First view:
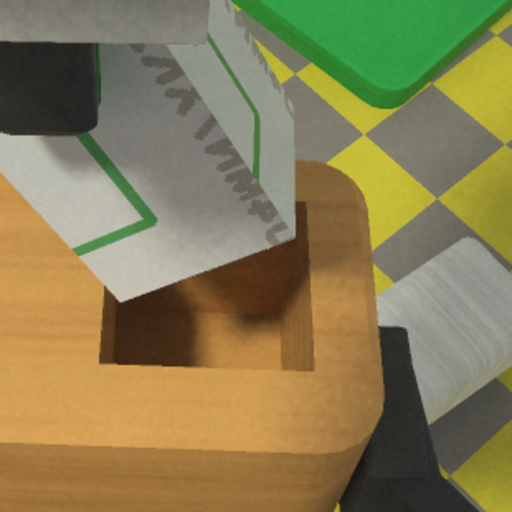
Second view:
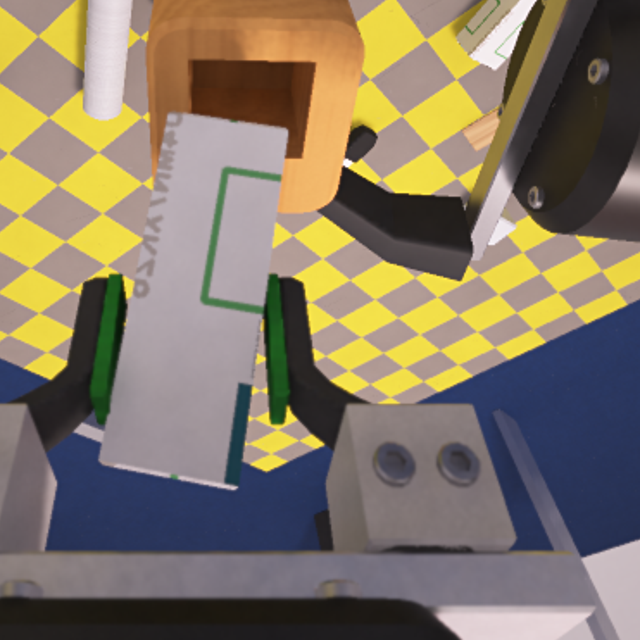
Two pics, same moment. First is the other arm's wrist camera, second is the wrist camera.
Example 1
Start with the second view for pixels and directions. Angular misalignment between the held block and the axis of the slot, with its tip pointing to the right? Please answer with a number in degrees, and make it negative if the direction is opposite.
11

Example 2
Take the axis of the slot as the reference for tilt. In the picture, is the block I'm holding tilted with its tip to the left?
No

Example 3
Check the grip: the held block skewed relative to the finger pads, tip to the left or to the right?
Right

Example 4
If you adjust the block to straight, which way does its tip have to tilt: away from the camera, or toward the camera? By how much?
Away from the camera, 33 degrees

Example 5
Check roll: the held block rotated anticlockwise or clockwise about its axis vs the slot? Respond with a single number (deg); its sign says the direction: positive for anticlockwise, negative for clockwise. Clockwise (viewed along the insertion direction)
0

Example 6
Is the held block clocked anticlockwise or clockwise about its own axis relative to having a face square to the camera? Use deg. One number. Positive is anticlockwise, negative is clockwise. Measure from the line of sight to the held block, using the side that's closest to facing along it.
3

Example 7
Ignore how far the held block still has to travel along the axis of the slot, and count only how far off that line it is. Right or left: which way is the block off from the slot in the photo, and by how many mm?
Left, 4.3 mm
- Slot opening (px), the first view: [207, 278]
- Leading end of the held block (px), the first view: [211, 207]
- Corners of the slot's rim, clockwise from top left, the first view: [111, 194], [306, 201], [314, 371], [98, 363]
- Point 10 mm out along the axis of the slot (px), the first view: [213, 227]
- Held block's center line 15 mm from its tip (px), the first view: [141, 112]
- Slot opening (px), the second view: [248, 112]
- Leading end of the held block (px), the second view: [228, 137]
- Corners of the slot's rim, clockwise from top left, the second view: [188, 59], [316, 61], [302, 158], [188, 157]
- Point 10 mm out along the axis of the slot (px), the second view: [251, 143]
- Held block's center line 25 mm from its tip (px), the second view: [207, 264]
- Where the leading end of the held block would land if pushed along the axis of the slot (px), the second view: [228, 112]
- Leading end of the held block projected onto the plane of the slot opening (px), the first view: [207, 249]

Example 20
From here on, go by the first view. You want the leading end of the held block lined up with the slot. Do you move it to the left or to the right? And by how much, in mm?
0.4 mm right

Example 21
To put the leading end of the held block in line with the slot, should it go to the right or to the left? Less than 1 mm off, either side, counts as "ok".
ok
